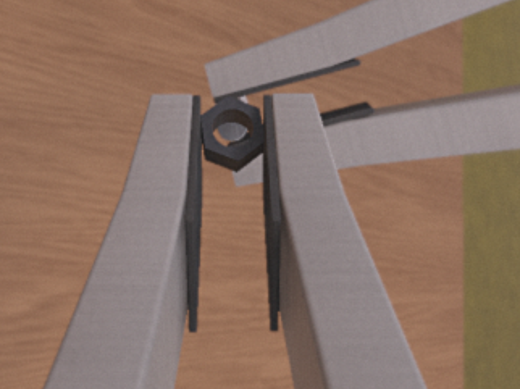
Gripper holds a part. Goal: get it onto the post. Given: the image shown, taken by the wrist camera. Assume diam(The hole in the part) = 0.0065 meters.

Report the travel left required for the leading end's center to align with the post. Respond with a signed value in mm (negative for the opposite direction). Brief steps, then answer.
Leading end at [231, 140], post at [231, 125]
Gap along the axis ≈ 22.3 mm
Pushed straight on, it lands at [231, 129]
Its miss has a component of 0.1 px left
Scale that way ≈ 5.33 px/mm
Offset = 0.1 / 5.33 = 0.0 mm
Answer: 0.0

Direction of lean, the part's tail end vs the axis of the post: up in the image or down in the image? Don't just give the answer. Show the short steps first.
Leading end at [231, 140]
10 mm back along its center line: [234, 114]
If it were straight, that would be at [231, 147]
The difference has a component of 32.1 px up in the image
At about 6.68 px/mm, that's 32.1 / 6.68 = 4.8 mm
Its tail end leans asin(4.8 / 10) = 29° that way, so its leading end points down in the image
Answer: up

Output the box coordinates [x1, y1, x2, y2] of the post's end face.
[216, 110, 247, 141]

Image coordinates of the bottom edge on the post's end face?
[231, 141]
